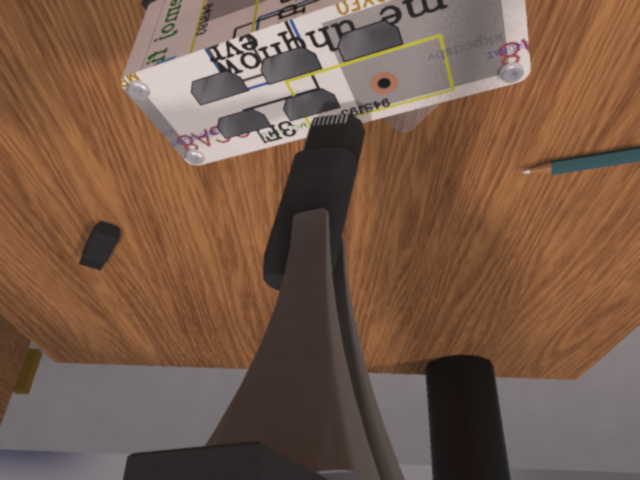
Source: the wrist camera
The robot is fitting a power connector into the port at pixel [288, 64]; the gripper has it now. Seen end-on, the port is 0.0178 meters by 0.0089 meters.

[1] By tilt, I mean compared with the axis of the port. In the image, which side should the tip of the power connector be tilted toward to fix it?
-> Left
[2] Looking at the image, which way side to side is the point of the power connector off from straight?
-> Right
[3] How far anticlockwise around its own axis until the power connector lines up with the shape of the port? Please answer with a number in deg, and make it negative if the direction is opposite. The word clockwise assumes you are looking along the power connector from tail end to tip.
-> 2
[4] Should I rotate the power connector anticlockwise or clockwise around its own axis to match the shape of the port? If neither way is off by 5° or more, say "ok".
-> ok
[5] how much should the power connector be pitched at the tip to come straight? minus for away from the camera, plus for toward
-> -4°
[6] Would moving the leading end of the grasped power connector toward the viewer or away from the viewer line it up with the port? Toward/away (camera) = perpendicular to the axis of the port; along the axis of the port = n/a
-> Toward
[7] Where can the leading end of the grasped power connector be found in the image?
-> (336, 124)
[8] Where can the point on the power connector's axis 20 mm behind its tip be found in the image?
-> (322, 174)
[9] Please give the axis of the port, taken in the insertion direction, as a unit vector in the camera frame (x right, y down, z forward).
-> [0.04, -0.83, 0.56]
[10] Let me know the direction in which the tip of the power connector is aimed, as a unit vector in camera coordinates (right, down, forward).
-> [0.21, -0.84, 0.49]
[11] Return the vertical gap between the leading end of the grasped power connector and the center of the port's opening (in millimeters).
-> 12.9
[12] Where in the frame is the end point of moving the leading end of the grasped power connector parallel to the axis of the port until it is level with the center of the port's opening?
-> (336, 96)
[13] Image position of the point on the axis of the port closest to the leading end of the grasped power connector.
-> (285, 93)
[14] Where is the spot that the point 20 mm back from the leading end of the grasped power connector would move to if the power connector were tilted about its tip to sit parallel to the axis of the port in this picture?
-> (334, 172)
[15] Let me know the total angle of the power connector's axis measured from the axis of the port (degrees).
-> 11
